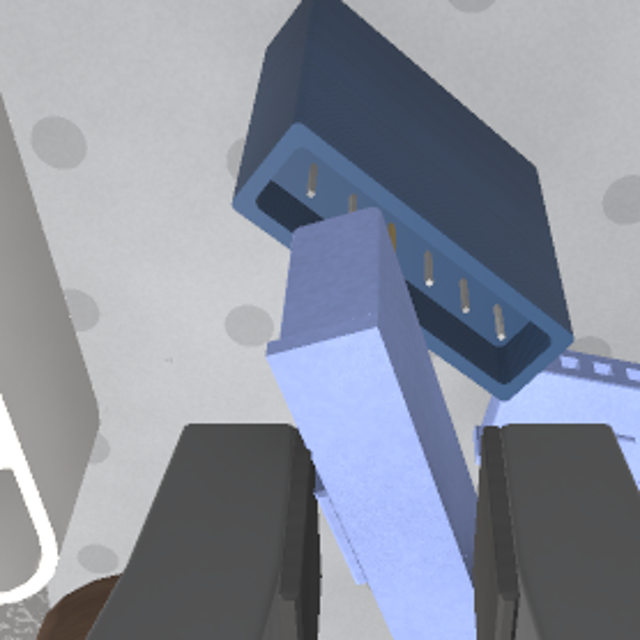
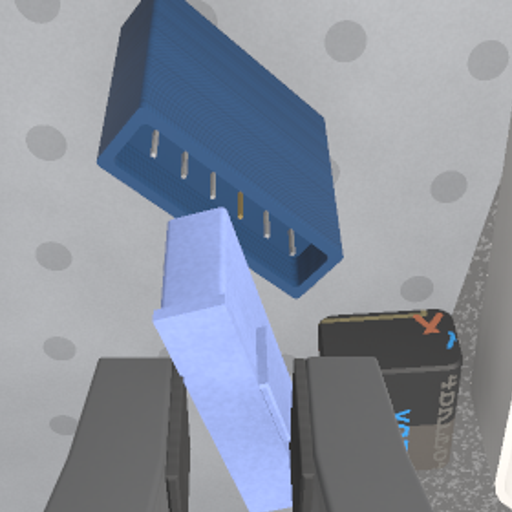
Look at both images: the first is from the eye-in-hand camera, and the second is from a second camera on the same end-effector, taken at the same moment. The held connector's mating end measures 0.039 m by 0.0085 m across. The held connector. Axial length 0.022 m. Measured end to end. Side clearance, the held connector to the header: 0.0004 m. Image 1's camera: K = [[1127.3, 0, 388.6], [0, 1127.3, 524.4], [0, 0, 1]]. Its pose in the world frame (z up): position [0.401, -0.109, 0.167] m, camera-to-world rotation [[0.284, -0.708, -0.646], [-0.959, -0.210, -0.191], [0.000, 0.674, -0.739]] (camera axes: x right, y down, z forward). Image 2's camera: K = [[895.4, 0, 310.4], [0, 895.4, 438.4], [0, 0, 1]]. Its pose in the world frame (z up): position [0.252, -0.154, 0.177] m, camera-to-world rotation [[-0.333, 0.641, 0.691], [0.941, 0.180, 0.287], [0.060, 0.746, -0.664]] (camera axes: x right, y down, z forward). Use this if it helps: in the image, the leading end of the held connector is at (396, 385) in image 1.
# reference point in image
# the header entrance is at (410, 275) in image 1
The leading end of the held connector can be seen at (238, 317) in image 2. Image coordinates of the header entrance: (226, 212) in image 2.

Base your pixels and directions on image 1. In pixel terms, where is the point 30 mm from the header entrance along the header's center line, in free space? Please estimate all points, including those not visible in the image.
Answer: (415, 429)
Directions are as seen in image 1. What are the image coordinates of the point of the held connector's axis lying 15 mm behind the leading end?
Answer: (397, 480)
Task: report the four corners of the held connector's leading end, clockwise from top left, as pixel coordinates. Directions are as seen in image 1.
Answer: (290, 228), (379, 203), (483, 512), (410, 529)
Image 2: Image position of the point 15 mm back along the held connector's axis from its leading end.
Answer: (239, 388)
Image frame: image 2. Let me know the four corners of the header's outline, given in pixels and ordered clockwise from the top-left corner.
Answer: (144, 121), (330, 257), (295, 289), (110, 162)
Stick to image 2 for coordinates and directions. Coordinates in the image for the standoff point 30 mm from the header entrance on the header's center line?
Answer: (226, 331)
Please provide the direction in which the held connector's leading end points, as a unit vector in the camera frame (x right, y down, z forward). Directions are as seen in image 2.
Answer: [-0.06, -0.75, 0.66]
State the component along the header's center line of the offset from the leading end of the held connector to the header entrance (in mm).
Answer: 25.0
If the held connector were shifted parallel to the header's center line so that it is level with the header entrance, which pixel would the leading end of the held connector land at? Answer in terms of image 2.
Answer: (237, 221)
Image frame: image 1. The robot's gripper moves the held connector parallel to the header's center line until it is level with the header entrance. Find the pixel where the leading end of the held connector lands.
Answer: (395, 262)
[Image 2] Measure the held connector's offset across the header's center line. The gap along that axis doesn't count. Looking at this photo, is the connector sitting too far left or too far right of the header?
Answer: It's sitting too far right.
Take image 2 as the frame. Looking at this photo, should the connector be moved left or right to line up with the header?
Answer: It should be moved left.
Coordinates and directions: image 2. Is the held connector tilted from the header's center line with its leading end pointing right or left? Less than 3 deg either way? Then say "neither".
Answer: neither
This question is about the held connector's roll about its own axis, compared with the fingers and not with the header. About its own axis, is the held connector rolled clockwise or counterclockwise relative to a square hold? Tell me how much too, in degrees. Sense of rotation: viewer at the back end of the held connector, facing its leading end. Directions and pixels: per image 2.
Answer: 17 deg counterclockwise
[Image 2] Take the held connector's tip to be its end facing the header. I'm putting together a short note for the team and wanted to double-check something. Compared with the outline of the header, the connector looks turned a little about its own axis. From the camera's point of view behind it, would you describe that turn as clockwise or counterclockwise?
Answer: Clockwise
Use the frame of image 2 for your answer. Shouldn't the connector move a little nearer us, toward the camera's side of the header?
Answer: Yes
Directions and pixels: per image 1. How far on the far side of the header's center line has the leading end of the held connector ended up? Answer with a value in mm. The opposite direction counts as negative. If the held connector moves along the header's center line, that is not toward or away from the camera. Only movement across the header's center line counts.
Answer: -1.8
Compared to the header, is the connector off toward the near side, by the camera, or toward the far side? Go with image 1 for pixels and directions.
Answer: Toward the near side, 1.8 mm.
